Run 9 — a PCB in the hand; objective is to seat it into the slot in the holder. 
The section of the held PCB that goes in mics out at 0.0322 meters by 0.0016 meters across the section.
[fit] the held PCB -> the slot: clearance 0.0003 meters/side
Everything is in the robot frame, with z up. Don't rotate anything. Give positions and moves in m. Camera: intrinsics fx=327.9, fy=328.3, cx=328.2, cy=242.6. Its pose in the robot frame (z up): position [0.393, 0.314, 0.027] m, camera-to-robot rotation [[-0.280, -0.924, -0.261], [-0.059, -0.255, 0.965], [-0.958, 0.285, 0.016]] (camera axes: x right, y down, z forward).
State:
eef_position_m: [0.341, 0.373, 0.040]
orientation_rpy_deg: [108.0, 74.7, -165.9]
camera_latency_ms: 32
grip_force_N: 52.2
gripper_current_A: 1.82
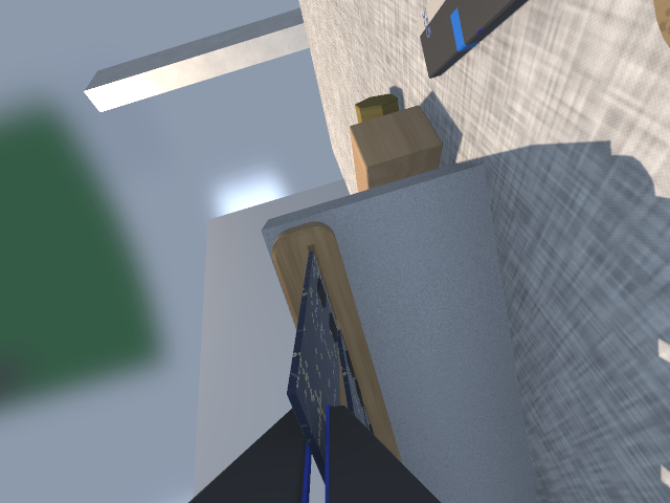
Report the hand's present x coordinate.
0.341
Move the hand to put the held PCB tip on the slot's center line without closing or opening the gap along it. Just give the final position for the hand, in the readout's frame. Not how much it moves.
[0.341, 0.373, 0.040]
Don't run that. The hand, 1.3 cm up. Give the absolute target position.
[0.341, 0.373, 0.053]
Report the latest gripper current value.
1.82 A
